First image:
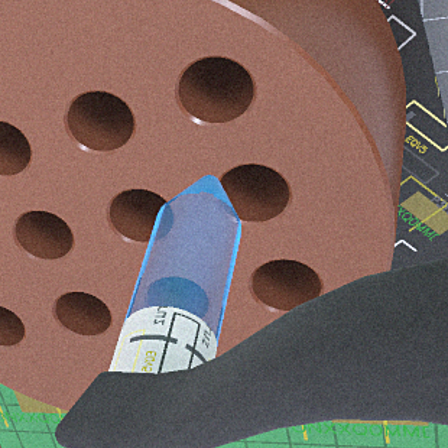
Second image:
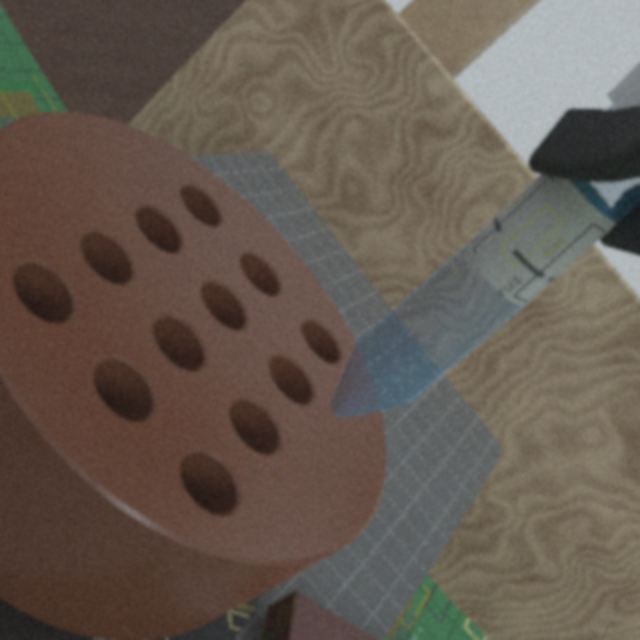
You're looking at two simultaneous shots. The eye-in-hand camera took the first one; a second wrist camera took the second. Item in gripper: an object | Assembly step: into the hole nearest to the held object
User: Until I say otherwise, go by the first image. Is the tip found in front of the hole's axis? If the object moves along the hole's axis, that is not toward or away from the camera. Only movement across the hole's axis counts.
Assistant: yes
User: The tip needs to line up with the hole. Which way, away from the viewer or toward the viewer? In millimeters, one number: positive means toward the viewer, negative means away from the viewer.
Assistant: -7
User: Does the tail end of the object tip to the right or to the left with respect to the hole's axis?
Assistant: right
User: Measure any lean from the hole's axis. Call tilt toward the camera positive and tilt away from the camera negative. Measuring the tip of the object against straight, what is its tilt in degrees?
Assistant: +2.2°
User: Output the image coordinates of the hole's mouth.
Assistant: [214, 92]
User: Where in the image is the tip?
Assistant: [209, 183]
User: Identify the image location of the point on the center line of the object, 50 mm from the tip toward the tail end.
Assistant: [171, 326]
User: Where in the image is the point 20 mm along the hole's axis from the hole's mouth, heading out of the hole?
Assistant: [201, 128]
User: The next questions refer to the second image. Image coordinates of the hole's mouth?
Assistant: [211, 481]
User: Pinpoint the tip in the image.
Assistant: [337, 410]
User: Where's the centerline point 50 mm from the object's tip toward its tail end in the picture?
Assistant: [484, 284]
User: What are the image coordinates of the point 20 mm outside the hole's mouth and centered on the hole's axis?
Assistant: [256, 450]
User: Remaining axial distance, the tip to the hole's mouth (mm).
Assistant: 54 mm
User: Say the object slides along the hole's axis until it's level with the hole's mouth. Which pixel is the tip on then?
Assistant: [203, 503]
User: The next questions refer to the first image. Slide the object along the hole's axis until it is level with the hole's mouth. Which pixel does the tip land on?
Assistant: [245, 76]
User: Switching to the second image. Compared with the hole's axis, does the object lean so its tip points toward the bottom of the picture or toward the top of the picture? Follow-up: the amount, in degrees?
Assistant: down, 3.0°
